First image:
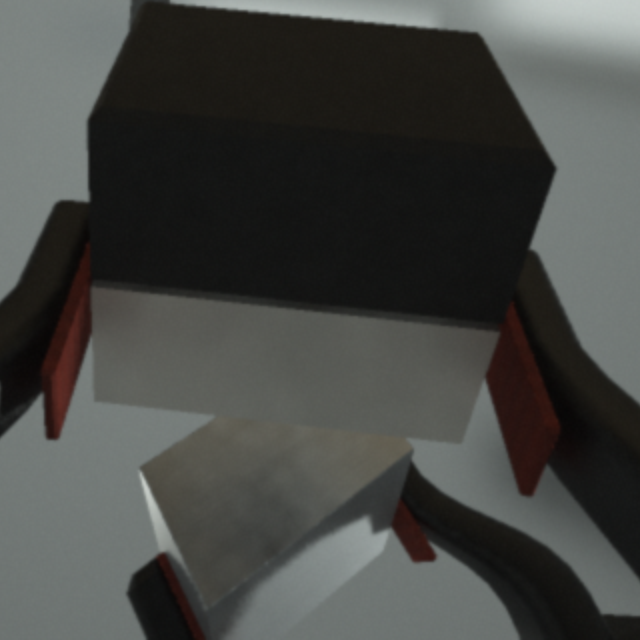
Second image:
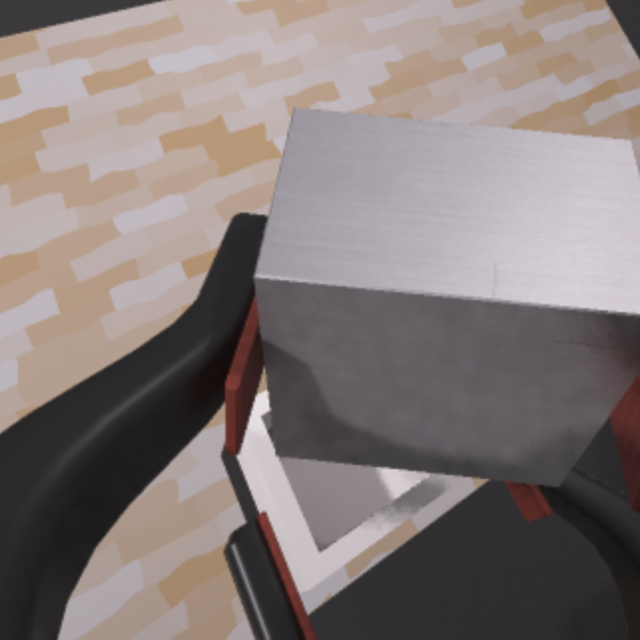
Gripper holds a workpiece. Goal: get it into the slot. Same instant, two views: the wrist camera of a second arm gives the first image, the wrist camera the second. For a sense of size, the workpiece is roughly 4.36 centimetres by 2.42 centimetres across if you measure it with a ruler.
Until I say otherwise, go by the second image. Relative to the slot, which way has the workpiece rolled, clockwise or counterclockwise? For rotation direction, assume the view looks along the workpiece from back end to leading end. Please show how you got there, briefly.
Across its leading end, its midline runs from (289, 377) to (550, 404)
Matched to the slot, that would run from (302, 465) to (519, 327)
So it's rolled about 36° clockwise
Answer: Clockwise
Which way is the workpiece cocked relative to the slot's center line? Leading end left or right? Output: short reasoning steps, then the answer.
Leading end at (419, 390)
50 mm back along its center line: (459, 218)
If it were straight, that would be at (537, 272)
The difference has a component of 69.7 px left
At about 8.16 px/mm, that's 69.7 / 8.16 = 8.5 mm
Its back end leans asin(8.5 / 50) = 10° that way, so its leading end points right
Answer: Right
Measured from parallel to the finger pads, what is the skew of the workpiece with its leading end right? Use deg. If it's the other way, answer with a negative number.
0
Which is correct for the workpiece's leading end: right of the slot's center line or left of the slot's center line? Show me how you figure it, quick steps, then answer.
Leading end at (419, 390), slot at (387, 419)
Gap along the axis ≈ 31.1 mm
Pushed straight in, it lands at (377, 433)
Its miss has a component of 10.4 px left
Scale that way ≈ 4.85 px/mm
Offset = 10.4 / 4.85 = 2.1 mm
Answer: Left
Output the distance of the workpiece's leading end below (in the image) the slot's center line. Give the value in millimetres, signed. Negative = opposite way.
2.5
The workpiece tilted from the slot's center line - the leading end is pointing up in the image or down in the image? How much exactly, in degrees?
Down, 7 degrees
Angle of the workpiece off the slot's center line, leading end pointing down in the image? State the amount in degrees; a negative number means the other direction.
7
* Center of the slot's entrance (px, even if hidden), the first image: (277, 328)
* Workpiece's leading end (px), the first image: (277, 457)
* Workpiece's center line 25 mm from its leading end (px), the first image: (275, 510)
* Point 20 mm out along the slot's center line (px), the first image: (265, 409)
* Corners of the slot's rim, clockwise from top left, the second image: (260, 415), (441, 314), (506, 423), (319, 553)
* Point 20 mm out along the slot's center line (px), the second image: (413, 393)
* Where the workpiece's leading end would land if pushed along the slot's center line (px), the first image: (296, 336)
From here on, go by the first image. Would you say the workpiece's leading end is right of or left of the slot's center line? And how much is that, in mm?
Right, 3.2 mm
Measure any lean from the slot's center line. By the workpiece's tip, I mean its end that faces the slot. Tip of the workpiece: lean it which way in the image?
Right
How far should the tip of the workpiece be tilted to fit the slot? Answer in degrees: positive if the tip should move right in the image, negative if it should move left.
+3°
